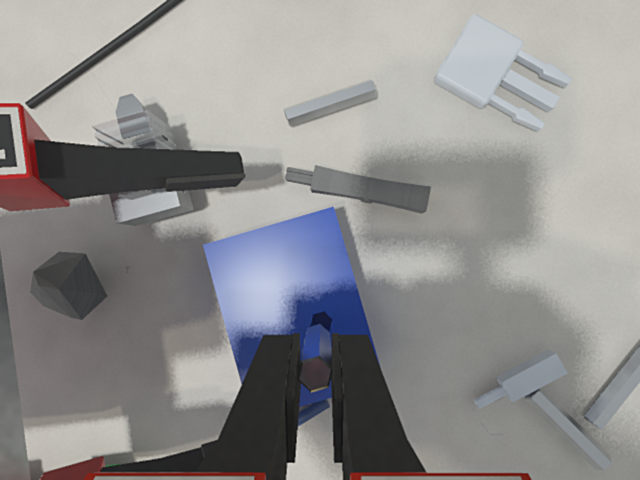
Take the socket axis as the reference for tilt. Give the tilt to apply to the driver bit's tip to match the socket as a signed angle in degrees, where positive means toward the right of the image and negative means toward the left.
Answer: +3°

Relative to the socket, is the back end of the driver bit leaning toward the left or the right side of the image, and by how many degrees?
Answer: Toward the right side, 3 degrees
